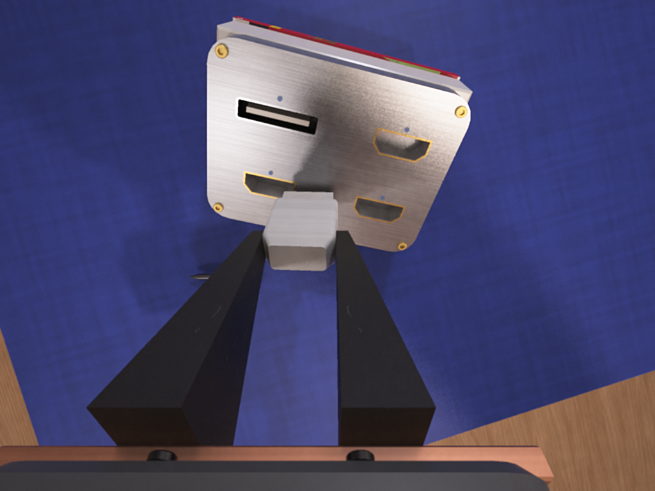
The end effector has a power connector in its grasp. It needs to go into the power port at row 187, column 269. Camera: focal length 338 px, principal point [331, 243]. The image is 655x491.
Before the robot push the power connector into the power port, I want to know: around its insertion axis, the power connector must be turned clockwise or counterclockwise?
Clockwise

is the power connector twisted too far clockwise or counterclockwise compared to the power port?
counterclockwise

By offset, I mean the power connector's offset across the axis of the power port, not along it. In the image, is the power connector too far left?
No
